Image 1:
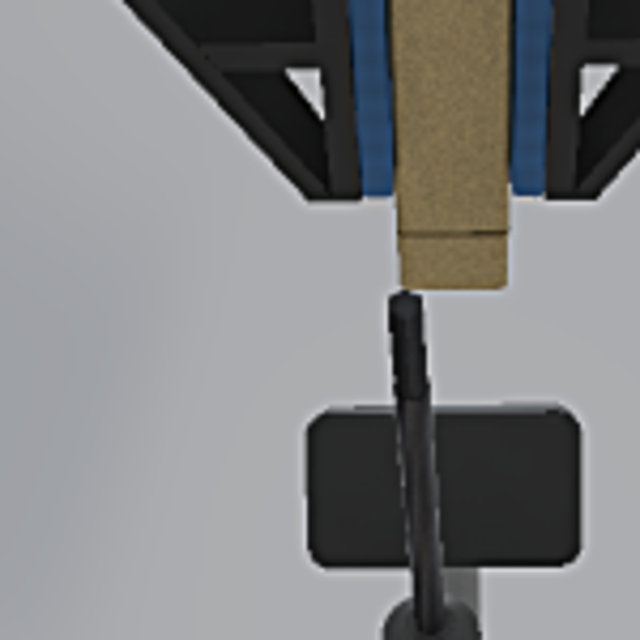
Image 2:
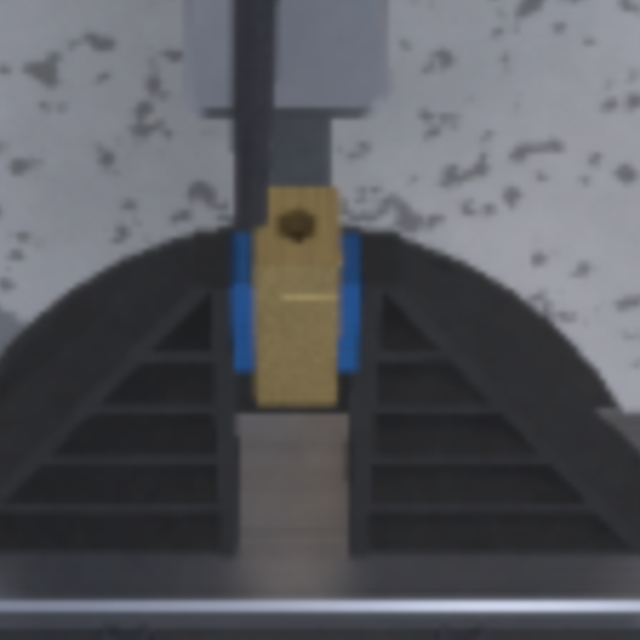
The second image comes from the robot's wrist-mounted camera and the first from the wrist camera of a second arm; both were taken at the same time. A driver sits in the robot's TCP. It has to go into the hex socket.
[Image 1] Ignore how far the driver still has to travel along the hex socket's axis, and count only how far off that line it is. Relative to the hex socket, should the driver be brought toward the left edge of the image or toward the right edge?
It should be brought toward the right edge.
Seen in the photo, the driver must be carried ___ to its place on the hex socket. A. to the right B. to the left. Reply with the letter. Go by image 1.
A
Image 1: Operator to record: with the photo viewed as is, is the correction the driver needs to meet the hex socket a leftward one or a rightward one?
Rightward
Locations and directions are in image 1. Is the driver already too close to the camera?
No
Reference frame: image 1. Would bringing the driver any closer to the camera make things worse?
No
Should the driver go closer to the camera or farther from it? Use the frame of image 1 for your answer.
Closer
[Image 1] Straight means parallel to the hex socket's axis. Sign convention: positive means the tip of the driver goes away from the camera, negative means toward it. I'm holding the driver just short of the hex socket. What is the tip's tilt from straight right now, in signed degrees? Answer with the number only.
-2
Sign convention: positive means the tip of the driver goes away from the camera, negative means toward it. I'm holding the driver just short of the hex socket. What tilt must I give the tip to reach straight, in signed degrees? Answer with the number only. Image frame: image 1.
2
